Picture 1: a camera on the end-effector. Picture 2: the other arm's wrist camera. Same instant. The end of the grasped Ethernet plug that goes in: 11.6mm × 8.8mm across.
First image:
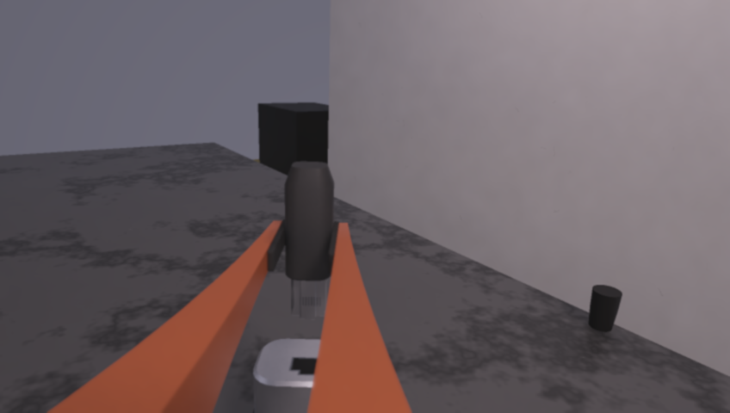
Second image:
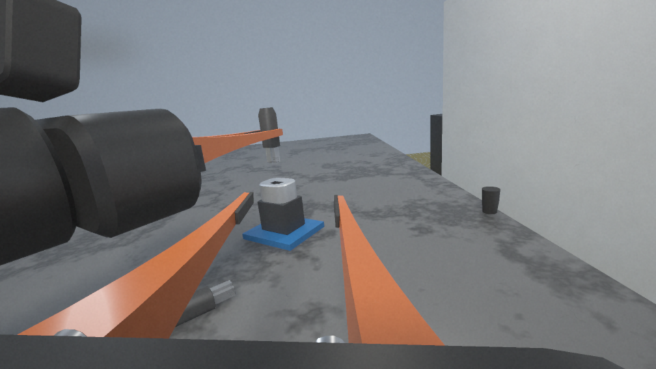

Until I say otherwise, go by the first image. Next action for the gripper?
It's lined up and straight, so slide it straight in.
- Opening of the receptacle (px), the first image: [309, 364]
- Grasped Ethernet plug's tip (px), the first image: [309, 311]
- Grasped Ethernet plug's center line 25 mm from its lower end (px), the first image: [309, 244]
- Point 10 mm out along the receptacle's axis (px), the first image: [309, 340]
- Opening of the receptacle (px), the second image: [276, 182]
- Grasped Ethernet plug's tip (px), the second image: [273, 161]
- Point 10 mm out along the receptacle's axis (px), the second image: [275, 172]
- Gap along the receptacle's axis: 21 mm
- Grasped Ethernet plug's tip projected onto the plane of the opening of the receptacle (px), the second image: [276, 182]
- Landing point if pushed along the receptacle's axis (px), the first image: [308, 364]
